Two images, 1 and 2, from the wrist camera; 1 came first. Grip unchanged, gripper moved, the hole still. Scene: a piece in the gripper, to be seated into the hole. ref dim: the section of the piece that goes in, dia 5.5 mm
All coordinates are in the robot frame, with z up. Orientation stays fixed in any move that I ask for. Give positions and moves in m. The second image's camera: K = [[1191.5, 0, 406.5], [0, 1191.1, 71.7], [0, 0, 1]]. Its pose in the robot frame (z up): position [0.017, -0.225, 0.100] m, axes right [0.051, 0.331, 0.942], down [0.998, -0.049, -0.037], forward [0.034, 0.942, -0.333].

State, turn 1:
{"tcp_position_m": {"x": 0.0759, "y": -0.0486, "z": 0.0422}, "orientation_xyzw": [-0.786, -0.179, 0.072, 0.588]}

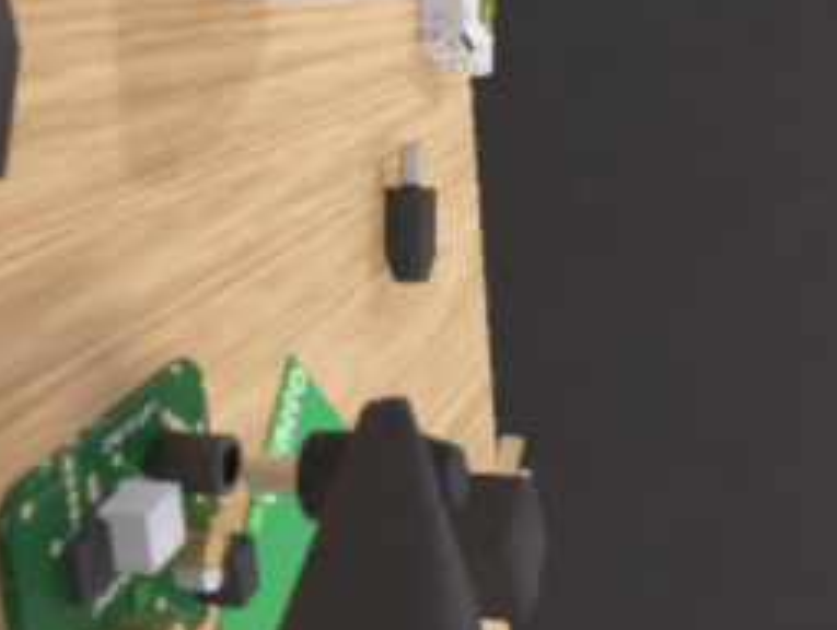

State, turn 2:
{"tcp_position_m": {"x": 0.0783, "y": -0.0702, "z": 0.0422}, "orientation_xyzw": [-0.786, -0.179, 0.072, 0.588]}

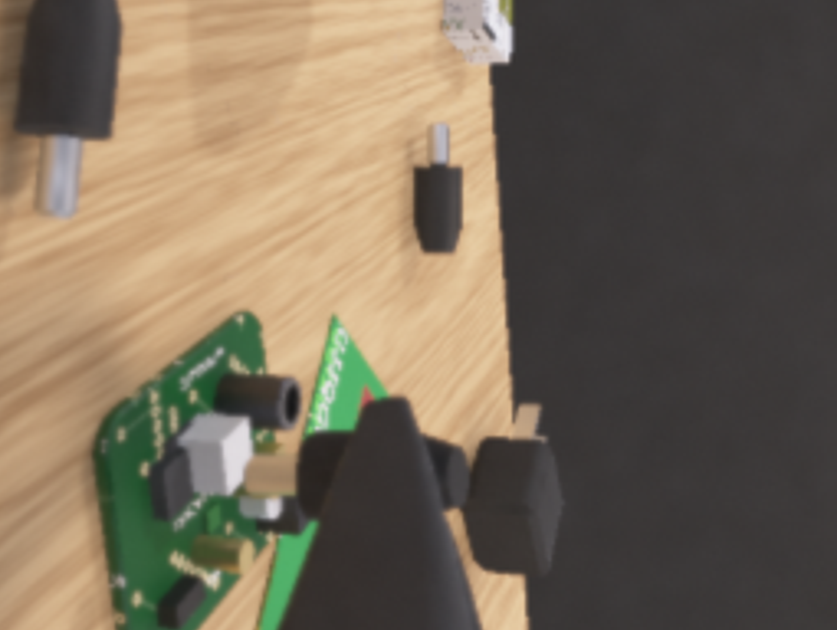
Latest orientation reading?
[-0.786, -0.179, 0.072, 0.588]
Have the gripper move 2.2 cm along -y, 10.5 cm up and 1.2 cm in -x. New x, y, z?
{"x": 0.0663, "y": -0.0922, "z": 0.1472}
